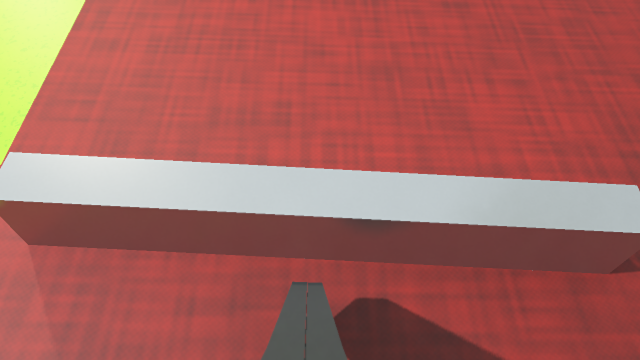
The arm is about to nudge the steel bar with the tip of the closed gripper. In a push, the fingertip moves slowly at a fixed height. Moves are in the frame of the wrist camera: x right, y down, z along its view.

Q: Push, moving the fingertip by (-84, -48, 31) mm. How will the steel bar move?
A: It slides, and turns clockwise by about 15° (seen from above).

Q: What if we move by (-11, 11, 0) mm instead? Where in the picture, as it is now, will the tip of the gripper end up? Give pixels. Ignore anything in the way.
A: (272, 339)

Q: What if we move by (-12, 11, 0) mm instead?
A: (268, 336)
